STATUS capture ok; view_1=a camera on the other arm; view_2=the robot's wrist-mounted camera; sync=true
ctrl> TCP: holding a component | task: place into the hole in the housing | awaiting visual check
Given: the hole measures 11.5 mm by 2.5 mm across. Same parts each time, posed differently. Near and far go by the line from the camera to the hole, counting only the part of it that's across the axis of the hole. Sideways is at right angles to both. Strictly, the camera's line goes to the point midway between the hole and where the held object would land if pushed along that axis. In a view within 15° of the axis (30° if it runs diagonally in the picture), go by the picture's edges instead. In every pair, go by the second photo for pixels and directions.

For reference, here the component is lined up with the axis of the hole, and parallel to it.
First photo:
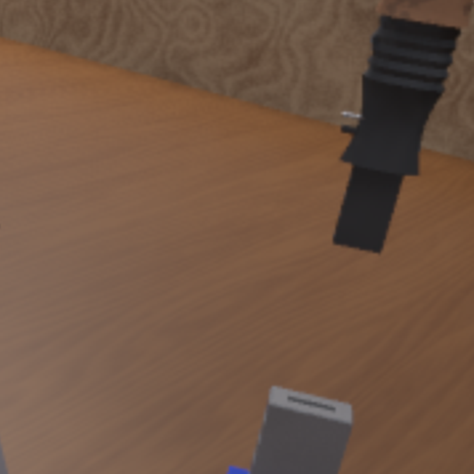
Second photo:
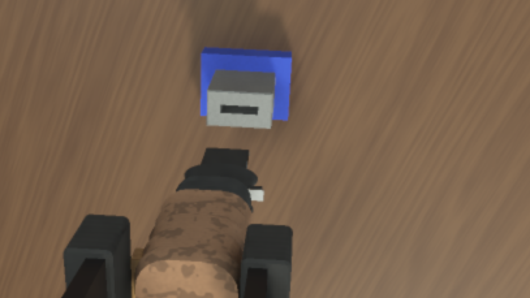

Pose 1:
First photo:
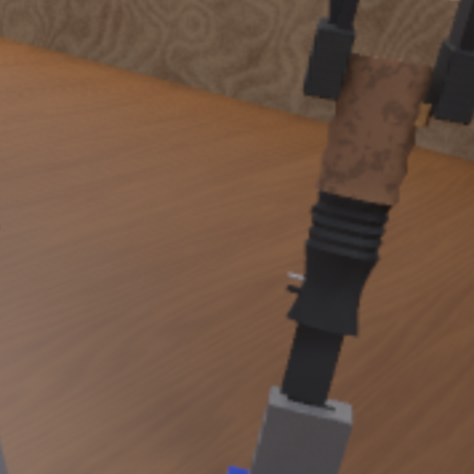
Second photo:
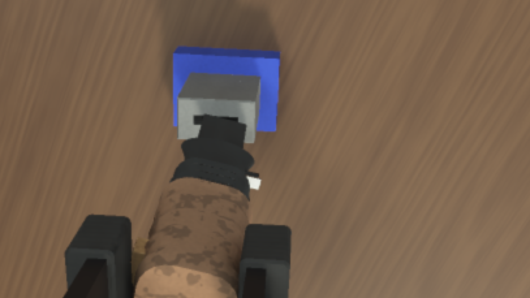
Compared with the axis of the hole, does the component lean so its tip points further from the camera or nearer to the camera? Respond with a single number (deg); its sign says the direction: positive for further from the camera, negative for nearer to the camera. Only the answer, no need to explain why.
-6
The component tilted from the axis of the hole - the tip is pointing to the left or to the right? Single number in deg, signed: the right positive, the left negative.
-2
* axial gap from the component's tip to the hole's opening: 0.6 mm

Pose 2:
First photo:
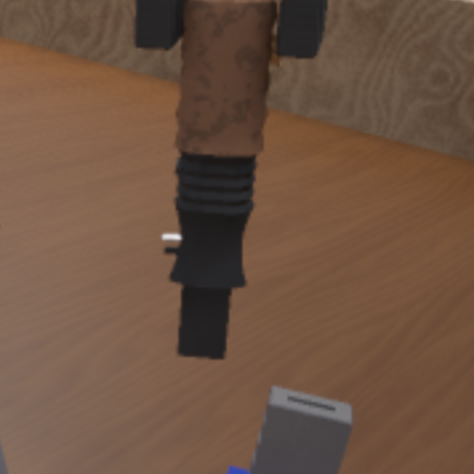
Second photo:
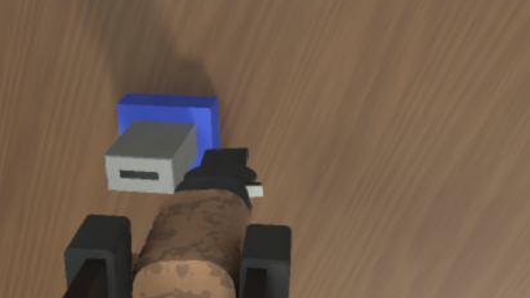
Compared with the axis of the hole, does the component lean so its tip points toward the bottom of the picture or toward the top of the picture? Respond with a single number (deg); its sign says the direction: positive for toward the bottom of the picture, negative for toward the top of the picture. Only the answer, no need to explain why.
5
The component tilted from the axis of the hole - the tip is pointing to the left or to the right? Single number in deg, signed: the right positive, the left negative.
-7
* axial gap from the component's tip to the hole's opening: 11.3 mm

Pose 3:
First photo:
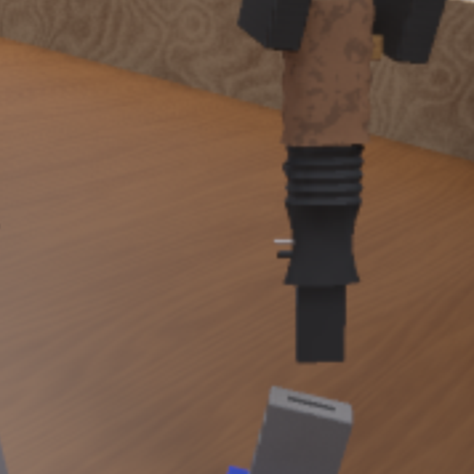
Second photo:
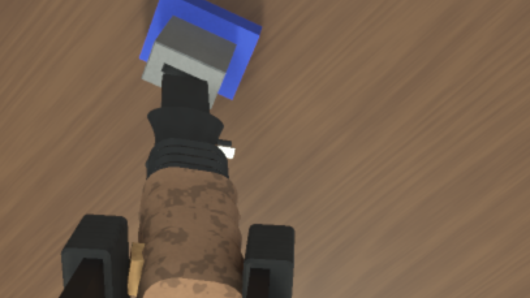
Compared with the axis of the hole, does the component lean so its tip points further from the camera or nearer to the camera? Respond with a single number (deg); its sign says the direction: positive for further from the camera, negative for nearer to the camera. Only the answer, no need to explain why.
-5
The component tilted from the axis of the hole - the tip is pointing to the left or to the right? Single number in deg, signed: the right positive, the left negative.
-13
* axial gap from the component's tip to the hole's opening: 12.9 mm

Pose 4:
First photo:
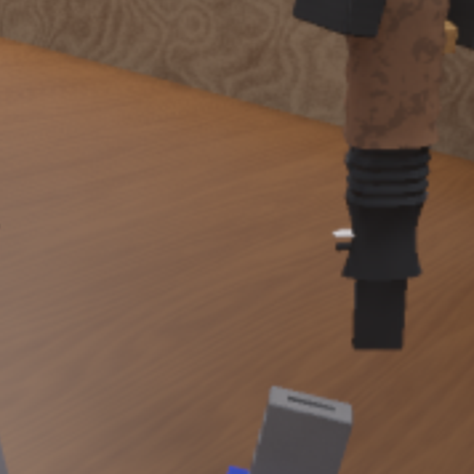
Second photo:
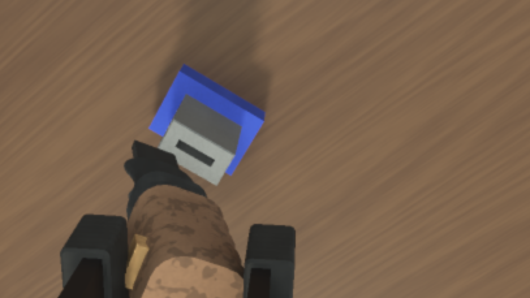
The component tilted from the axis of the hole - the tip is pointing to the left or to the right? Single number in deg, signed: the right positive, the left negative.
-13
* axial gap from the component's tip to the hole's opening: 18.7 mm

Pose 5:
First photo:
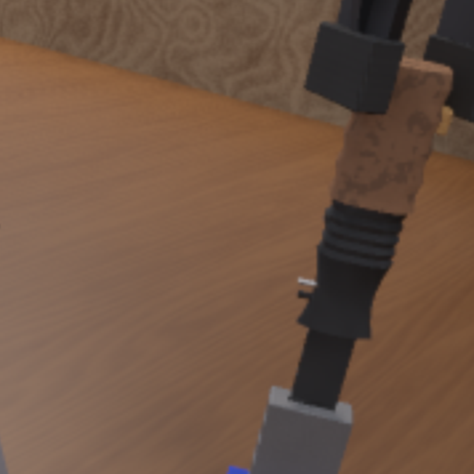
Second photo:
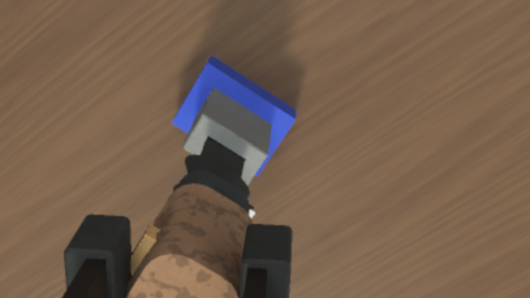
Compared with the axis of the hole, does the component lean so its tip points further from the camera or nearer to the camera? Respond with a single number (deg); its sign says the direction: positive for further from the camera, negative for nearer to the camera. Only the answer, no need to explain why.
0
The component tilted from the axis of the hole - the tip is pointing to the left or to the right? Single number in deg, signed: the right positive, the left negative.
0
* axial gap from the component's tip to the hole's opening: 1.0 mm
